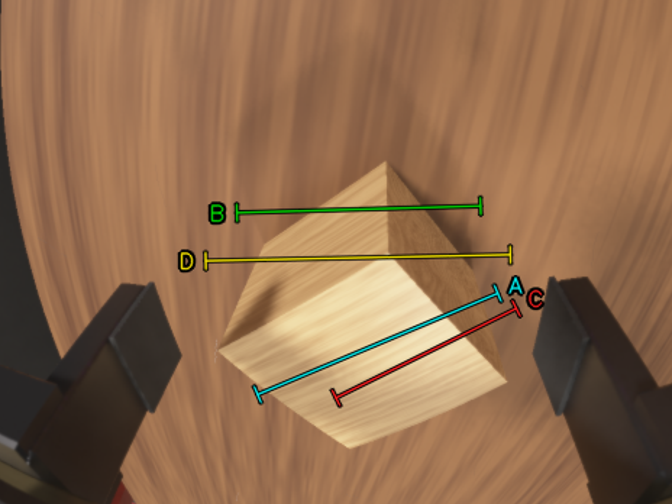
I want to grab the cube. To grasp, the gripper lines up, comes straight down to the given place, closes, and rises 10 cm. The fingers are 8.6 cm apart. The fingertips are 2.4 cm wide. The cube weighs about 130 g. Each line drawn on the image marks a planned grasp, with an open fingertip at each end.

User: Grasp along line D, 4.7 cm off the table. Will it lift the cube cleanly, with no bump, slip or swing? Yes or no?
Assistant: No
